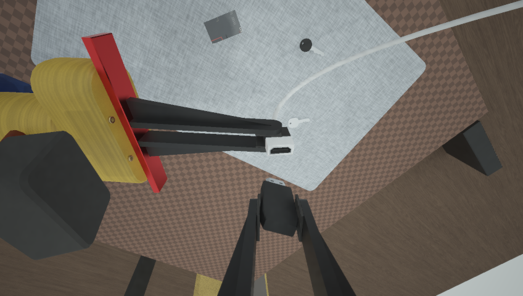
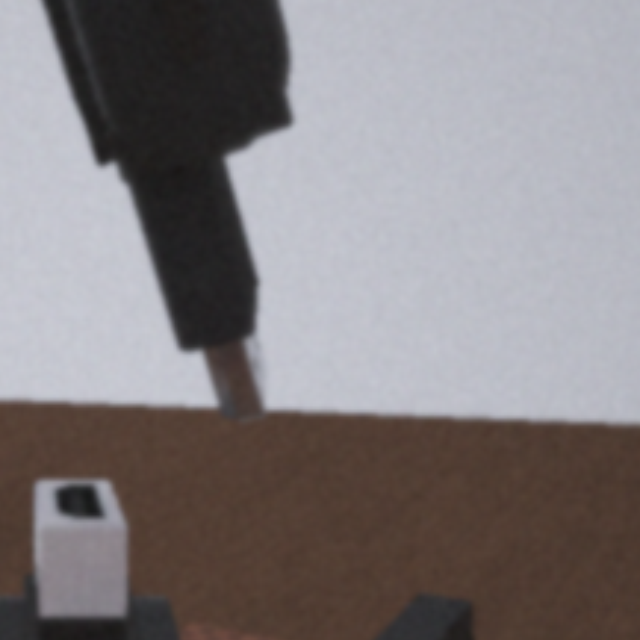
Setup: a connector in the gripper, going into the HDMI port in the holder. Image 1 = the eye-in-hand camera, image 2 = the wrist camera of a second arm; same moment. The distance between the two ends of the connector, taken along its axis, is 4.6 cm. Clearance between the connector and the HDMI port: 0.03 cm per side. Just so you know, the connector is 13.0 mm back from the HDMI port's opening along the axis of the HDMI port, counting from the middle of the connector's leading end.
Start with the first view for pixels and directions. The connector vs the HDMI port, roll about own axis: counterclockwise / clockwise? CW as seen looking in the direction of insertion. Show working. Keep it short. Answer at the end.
Across its tip, its midline runs from (265, 179) to (284, 184)
Matched to the HDMI port, that would run from (265, 181) to (285, 182)
So it's rolled about 16° clockwise
Answer: clockwise
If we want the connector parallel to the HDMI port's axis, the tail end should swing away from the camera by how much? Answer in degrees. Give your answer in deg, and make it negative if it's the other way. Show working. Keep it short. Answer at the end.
If it were straight, the connector would be seen about 48° from end-on
It's seen about 28° from end-on
Its tail end leans 48 - 28 = 20° toward the camera, so its tip points away from the camera
Answer: 20
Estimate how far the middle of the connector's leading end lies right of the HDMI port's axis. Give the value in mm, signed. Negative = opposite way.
-9.6
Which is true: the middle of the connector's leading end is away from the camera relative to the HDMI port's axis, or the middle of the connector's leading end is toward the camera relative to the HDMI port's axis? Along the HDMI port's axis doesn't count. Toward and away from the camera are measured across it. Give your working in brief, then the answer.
The first view: tip at (275, 182), HDMI port at (280, 150)
The second view: tip at (245, 395), HDMI port at (77, 500)
Let g be the gap along the axis, d the offset away from the first view's camera, and s the offset to the right in the first view
s ≈ -9.6 mm
In the first view it looks 19.7 mm out along the axis: 0.64 g + 0.76 d + 0.04 s = 19.7
In the second view it looks 11.4 mm out along the axis: 0.96 g + 0.09 d + 0.25 s = 11.4
Solving: g = 12.9 mm, d = 15.5 mm
Answer: away
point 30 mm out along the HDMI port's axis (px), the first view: (291, 182)
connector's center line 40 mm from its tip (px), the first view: (278, 219)
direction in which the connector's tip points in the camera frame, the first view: [0.02, -0.31, 0.95]
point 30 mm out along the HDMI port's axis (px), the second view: (80, 233)
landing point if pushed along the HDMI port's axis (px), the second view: (240, 513)
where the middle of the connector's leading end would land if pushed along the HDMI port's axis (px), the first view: (272, 169)
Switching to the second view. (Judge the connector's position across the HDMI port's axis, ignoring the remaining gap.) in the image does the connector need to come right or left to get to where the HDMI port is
left
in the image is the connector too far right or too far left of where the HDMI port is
too far right
